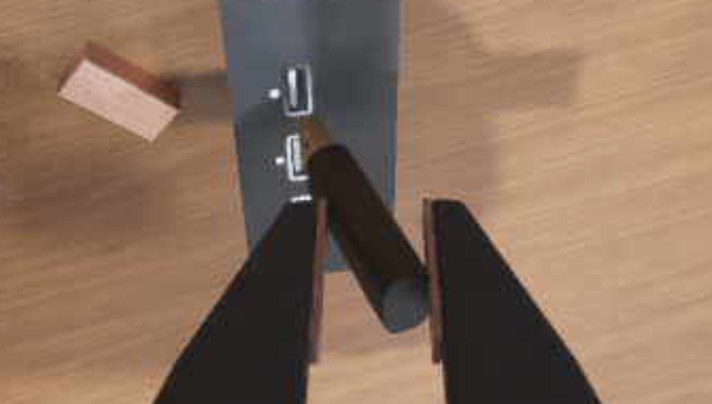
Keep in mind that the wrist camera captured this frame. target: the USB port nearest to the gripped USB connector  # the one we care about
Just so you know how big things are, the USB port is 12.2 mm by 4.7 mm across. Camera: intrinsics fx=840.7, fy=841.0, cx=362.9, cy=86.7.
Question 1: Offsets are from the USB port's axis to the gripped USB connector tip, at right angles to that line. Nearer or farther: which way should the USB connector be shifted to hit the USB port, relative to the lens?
Nearer
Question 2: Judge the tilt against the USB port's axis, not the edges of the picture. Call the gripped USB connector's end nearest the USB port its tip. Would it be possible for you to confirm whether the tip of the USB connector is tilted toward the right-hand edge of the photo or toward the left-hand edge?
It is tilted toward the left-hand edge.
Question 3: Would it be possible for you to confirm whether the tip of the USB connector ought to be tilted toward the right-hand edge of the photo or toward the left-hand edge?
It ought to be tilted toward the right-hand edge.
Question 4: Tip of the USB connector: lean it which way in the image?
Right
